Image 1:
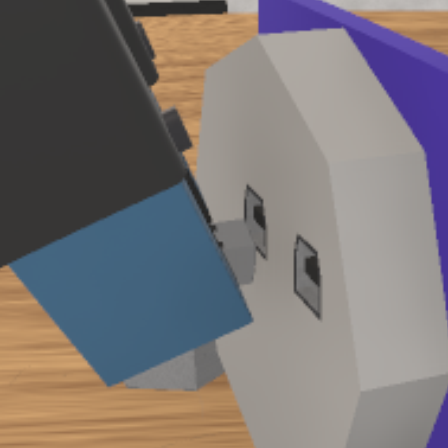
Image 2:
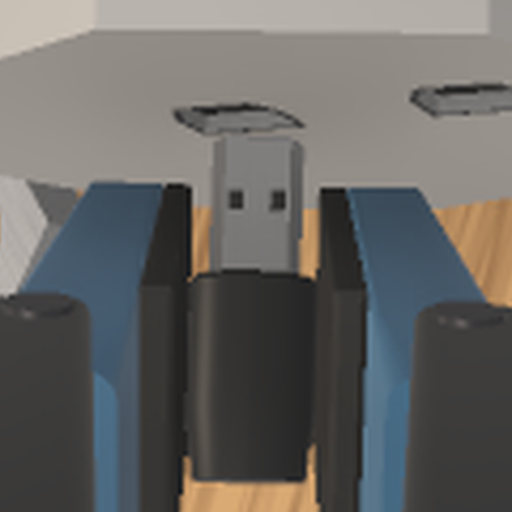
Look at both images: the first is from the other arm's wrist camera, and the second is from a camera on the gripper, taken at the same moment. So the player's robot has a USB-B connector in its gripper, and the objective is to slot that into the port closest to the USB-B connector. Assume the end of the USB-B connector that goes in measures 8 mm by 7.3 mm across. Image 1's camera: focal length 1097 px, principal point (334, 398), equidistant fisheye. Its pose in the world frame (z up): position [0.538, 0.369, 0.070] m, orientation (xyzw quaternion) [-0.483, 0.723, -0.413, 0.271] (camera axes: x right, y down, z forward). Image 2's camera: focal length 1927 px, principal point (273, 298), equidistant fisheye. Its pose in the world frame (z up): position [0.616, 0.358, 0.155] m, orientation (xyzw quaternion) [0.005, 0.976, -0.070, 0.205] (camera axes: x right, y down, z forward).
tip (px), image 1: (248, 248)
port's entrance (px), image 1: (255, 220)
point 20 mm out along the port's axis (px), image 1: (126, 240)
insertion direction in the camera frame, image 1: [0.92, -0.19, 0.33]
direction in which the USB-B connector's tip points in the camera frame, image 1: [0.93, -0.19, 0.32]
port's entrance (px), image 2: (233, 118)
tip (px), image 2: (258, 144)
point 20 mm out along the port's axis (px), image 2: (228, 348)
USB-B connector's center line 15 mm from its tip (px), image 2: (253, 313)
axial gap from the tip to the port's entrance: 1.5 mm
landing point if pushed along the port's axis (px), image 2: (259, 128)
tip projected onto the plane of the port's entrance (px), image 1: (257, 246)
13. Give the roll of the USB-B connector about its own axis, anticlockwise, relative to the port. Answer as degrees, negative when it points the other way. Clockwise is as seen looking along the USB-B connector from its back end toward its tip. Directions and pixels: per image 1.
-24
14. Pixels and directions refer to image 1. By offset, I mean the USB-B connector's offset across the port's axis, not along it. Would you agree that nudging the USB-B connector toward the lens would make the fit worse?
No
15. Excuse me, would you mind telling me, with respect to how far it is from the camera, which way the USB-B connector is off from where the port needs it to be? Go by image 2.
Too far from the camera
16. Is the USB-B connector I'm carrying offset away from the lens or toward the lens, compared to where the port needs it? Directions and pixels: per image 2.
It's offset away from the lens.
